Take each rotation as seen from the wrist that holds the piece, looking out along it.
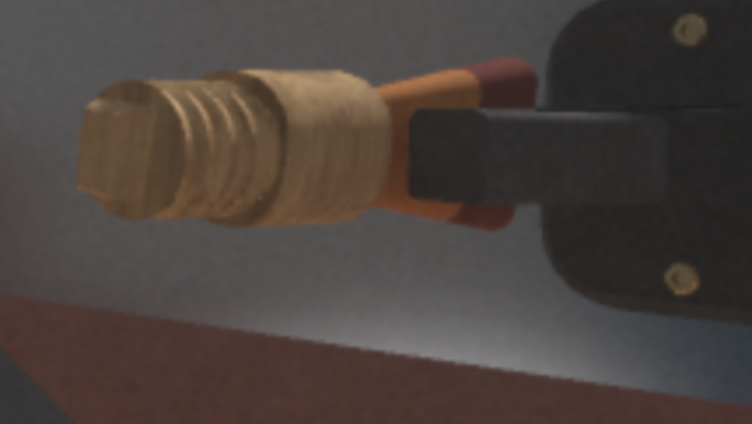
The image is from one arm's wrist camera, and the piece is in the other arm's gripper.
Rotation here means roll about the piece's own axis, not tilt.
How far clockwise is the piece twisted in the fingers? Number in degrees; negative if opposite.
-9
